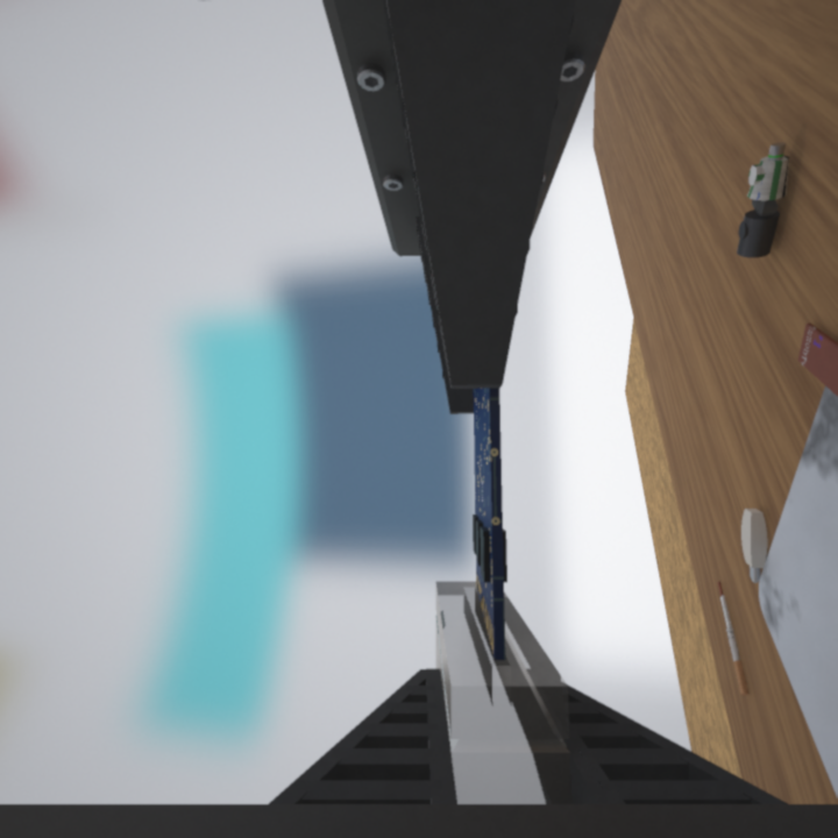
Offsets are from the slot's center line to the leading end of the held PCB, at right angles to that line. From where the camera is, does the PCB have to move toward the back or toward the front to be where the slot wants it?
back
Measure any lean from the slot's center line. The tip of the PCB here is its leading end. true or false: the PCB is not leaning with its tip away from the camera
true
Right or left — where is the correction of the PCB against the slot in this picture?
Left
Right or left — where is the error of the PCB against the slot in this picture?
Right
